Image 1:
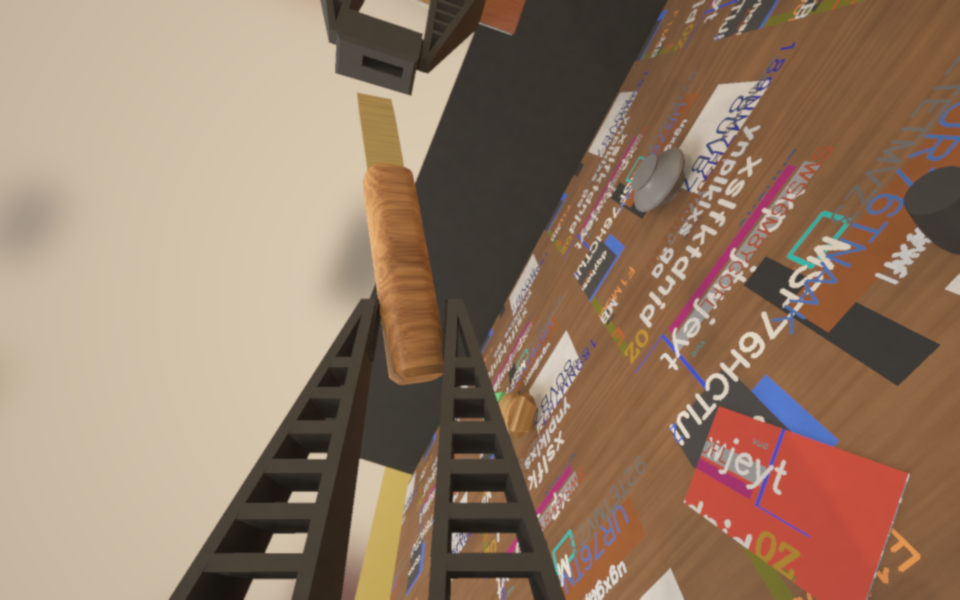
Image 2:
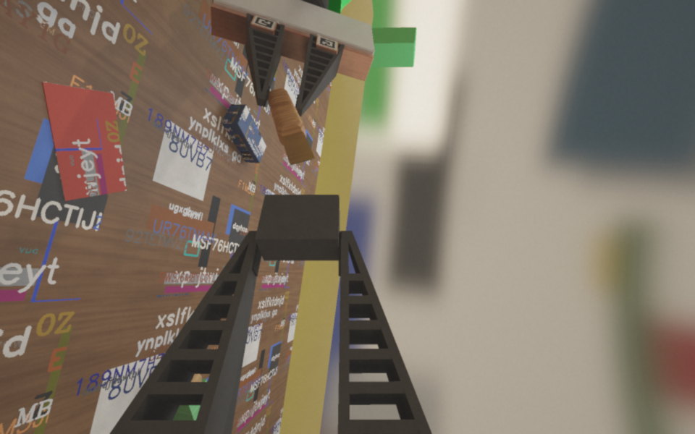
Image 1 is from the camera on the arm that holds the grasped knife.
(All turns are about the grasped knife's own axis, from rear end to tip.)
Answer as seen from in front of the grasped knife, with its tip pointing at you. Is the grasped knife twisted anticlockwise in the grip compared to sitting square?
Yes
